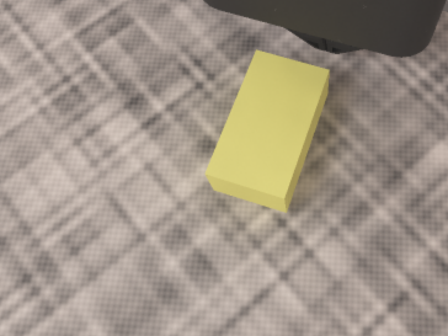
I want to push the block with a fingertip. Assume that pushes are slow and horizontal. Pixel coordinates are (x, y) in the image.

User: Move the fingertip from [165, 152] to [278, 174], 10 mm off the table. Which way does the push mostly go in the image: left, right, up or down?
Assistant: right

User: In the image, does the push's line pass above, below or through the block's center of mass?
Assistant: Below it

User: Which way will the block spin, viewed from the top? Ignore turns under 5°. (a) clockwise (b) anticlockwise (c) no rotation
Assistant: b
